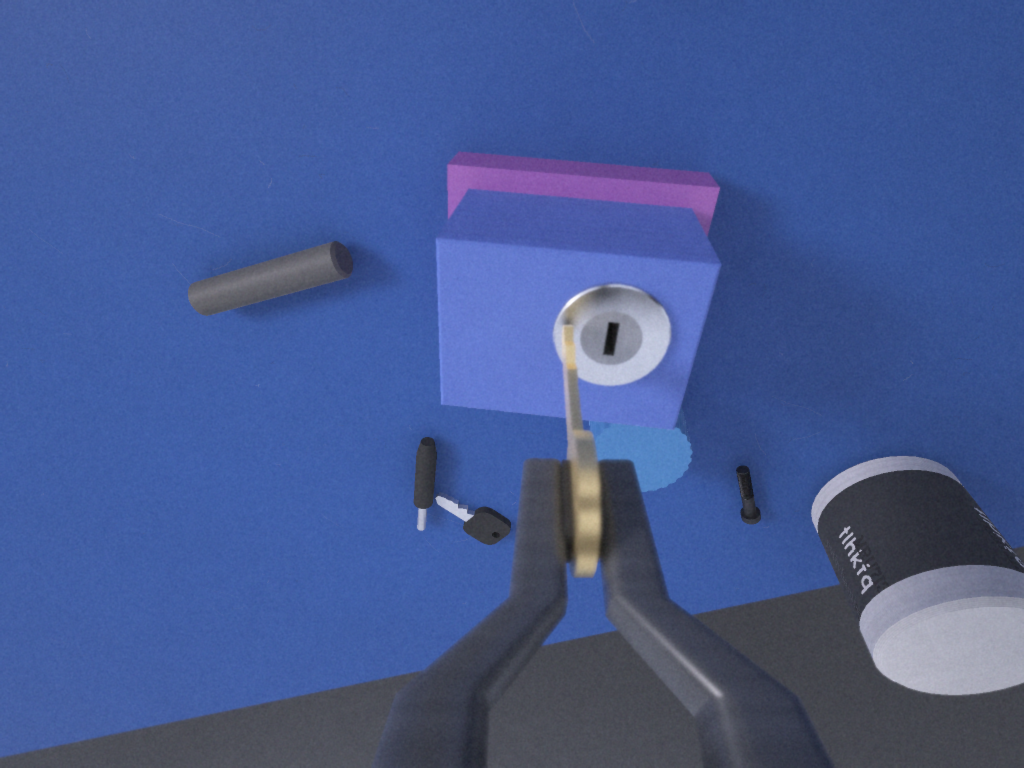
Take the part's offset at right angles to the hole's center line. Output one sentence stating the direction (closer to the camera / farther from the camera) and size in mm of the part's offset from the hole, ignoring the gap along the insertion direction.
The part is 3.5 mm closer to the camera.

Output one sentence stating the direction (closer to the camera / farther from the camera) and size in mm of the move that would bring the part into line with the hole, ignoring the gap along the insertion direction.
Move it 3.5 mm farther from the camera.

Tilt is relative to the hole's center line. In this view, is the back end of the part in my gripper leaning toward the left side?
No

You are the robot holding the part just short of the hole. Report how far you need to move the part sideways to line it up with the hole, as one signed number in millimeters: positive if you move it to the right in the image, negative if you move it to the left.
+10.0 mm

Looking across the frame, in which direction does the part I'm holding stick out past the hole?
To the left.

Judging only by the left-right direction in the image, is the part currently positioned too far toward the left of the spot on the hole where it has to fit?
Yes

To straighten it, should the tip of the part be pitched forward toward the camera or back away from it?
The tip should be pitched back away from the camera.
